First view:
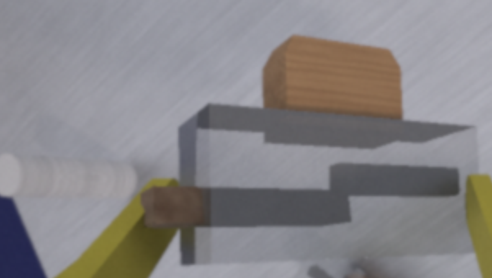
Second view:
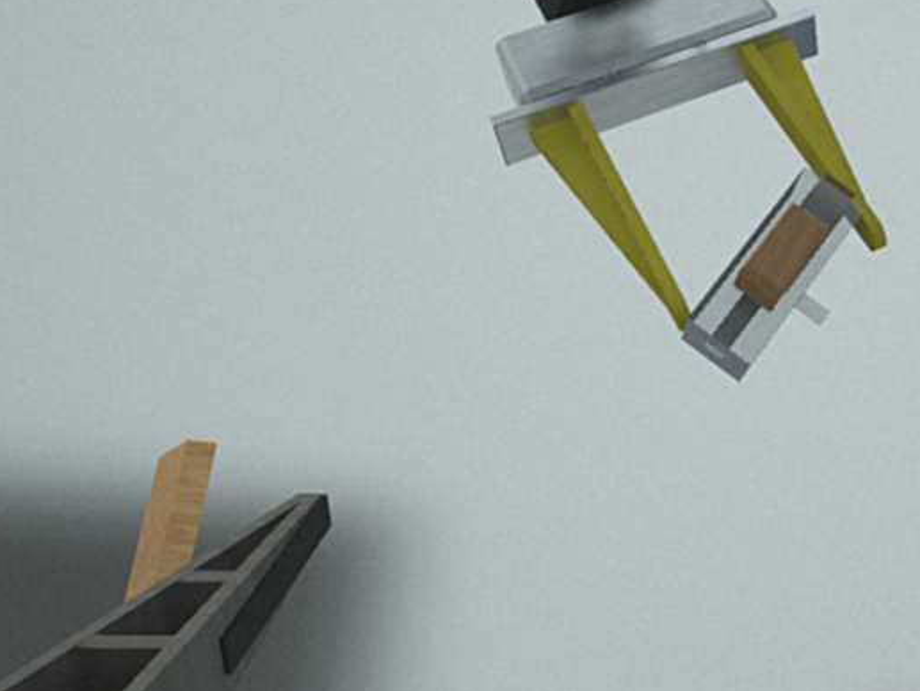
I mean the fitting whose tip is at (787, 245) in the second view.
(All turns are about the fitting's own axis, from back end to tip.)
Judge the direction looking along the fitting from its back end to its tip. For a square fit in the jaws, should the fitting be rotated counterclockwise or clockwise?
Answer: counterclockwise

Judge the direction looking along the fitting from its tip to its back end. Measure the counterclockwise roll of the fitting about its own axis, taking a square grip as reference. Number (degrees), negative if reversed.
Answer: 30

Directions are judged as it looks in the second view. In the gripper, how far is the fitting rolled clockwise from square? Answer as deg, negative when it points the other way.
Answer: -30

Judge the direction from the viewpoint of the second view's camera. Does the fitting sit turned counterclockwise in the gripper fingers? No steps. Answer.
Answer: yes
